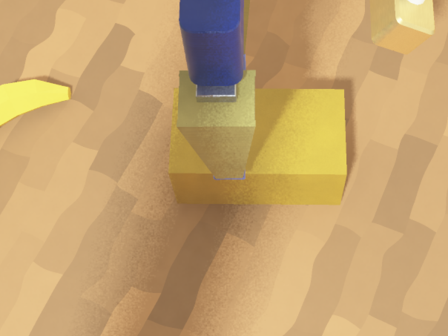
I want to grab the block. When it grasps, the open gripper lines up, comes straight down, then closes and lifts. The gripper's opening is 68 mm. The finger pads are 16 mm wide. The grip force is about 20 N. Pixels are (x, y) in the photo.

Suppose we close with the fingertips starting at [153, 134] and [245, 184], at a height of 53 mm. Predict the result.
The fingers miss it, and close on air.
